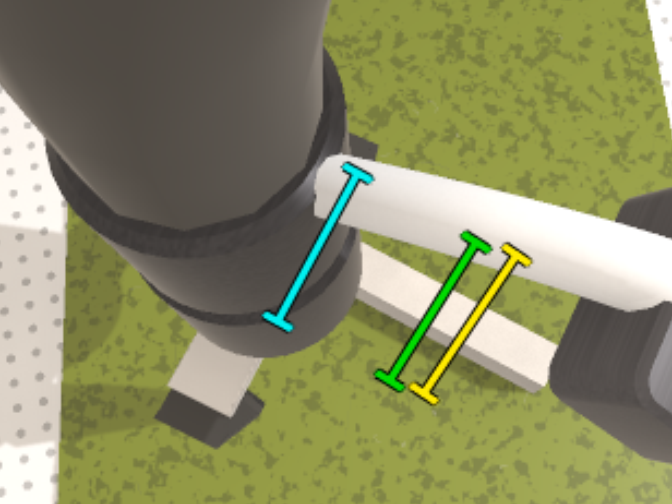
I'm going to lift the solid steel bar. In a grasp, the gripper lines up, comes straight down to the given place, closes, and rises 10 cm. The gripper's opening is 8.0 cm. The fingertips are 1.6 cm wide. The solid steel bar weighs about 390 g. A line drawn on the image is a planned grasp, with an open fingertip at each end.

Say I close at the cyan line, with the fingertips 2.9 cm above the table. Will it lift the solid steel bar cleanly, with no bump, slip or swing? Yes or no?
No
